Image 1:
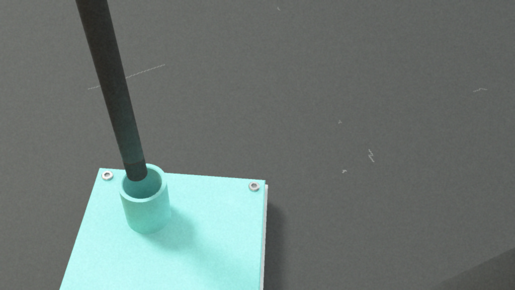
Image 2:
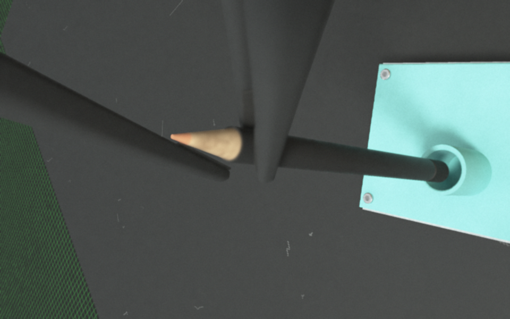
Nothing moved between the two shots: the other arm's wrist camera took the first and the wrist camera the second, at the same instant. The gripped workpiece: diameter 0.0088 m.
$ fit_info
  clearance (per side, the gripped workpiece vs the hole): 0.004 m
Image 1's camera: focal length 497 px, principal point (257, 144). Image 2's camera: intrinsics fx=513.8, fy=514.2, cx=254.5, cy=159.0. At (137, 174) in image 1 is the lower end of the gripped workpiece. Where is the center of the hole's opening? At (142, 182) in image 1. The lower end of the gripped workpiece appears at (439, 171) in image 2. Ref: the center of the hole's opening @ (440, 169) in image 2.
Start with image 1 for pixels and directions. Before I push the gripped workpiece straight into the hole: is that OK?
Yes. It's lined up and straight, so slide it straight in.
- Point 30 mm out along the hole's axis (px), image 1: (133, 136)
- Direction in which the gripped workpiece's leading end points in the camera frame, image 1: [-0.03, 0.64, 0.77]
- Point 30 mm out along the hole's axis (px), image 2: (403, 166)
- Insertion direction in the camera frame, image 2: [0.72, 0.06, 0.69]
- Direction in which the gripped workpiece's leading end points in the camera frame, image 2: [0.70, 0.07, 0.71]
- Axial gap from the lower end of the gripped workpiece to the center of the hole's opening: 0.4 cm
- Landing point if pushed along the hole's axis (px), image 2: (444, 172)
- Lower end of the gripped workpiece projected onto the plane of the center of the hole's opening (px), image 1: (138, 180)
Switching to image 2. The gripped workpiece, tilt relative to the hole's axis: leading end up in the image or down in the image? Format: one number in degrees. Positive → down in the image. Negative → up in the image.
1
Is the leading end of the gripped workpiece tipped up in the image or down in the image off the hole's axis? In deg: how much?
Down, 1 deg
